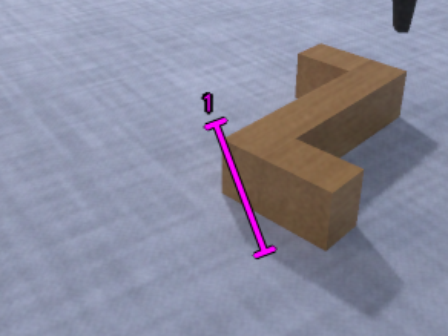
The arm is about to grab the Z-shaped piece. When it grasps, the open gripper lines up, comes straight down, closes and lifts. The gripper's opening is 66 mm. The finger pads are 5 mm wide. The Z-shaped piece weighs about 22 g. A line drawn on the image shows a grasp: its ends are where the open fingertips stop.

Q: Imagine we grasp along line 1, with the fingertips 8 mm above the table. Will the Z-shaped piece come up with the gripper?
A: No
